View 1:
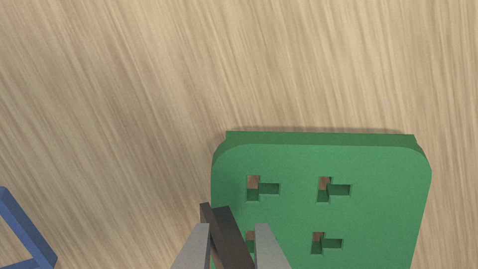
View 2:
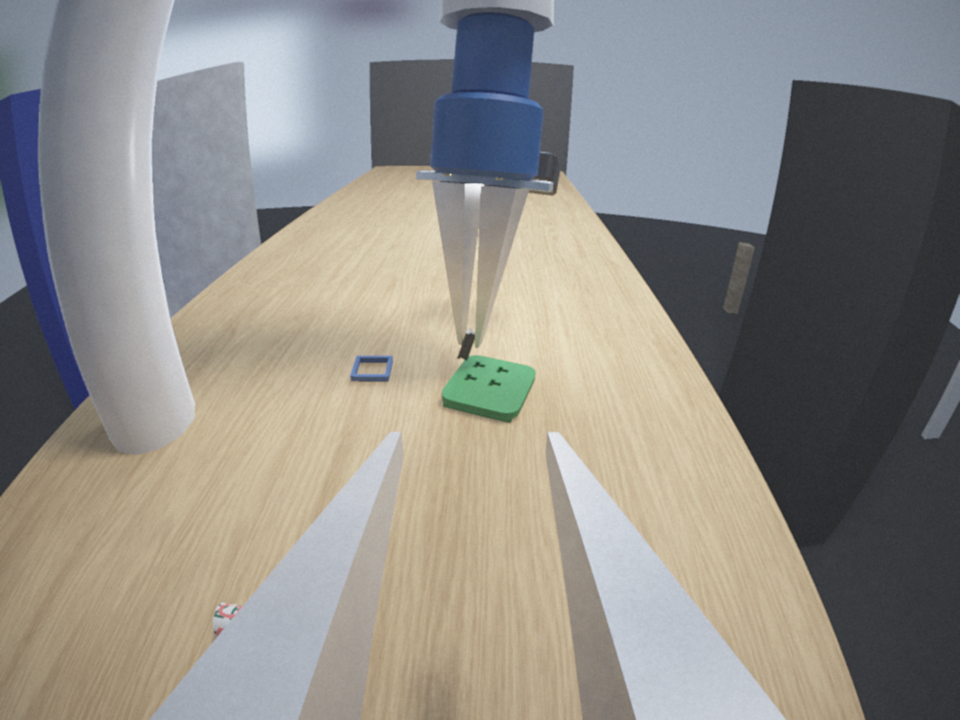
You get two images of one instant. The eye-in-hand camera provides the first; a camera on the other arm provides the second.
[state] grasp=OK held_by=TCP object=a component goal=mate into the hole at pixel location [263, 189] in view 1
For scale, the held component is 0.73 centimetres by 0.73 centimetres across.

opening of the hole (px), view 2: [479, 365]
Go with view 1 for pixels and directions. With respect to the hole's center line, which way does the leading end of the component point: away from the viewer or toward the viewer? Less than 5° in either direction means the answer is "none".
none
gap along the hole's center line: 5.2 mm
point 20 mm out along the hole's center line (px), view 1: [265, 244]
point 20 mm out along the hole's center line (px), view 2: [480, 341]
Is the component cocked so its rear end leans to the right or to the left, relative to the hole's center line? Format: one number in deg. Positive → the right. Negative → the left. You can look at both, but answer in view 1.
17
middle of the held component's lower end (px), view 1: [214, 212]
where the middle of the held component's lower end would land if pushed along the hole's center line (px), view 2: [462, 364]
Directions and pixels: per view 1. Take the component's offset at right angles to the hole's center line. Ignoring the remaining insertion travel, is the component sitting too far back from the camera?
Yes.
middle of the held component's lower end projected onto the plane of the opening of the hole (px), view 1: [215, 199]
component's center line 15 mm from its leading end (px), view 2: [468, 342]
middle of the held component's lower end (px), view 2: [462, 358]
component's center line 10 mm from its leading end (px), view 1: [225, 239]
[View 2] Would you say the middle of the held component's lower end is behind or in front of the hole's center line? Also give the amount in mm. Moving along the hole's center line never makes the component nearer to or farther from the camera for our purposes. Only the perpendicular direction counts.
1.0 mm behind
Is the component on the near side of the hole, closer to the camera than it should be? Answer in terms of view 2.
No
